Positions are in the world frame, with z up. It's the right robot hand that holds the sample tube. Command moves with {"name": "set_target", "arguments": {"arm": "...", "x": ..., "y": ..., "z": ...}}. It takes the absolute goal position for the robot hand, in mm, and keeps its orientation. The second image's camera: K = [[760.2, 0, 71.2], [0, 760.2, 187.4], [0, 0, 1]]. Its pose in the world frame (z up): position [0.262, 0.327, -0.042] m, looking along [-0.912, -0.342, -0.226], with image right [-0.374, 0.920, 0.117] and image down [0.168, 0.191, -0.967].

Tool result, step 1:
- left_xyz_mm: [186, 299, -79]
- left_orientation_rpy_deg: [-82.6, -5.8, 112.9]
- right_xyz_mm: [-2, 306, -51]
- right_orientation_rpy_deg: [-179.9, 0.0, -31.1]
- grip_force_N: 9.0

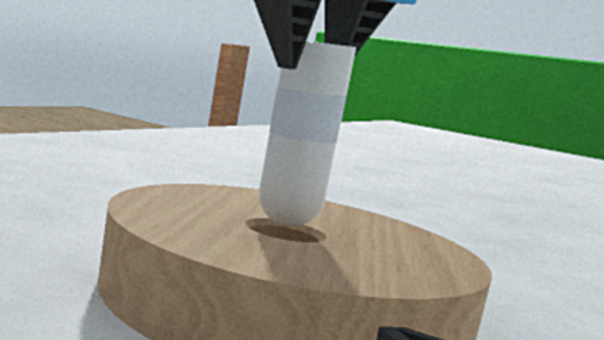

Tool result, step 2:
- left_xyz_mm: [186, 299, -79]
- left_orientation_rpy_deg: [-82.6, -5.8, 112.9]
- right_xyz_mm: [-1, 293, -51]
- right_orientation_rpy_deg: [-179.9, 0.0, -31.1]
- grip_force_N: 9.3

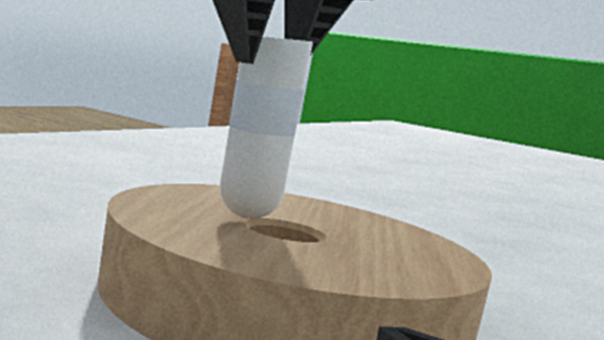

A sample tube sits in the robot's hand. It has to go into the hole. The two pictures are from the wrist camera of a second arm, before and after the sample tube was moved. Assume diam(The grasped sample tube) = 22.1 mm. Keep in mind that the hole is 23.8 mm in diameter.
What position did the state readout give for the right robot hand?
[-1, 293, -51]
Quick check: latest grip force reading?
9.3 N
